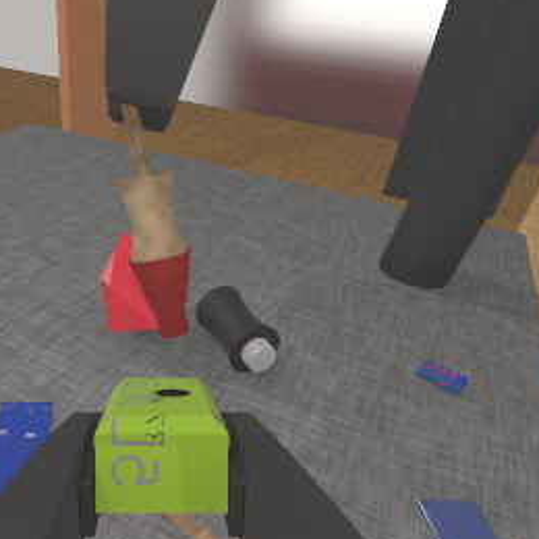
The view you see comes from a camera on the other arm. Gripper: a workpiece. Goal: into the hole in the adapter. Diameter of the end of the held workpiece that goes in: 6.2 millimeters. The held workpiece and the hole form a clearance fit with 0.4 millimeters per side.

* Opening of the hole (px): (172, 392)
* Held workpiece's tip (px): (174, 333)
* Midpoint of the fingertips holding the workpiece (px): (137, 114)
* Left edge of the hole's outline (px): (155, 392)
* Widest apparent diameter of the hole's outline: 35 px
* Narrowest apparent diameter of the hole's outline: 8 px
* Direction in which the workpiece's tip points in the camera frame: [0.19, 0.93, 0.32]
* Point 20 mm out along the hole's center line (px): (172, 293)
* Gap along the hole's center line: 12 mm
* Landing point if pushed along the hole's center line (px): (174, 390)
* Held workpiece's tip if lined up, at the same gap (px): (172, 334)
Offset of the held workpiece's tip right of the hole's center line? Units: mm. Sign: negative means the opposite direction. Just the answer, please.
0
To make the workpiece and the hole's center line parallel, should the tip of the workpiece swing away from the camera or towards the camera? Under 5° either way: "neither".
Towards
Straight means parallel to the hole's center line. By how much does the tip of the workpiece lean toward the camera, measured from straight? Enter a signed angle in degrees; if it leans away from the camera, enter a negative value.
-13°
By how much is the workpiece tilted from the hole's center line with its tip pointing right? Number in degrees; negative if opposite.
+11
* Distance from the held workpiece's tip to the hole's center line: 2 mm
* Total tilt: 17°
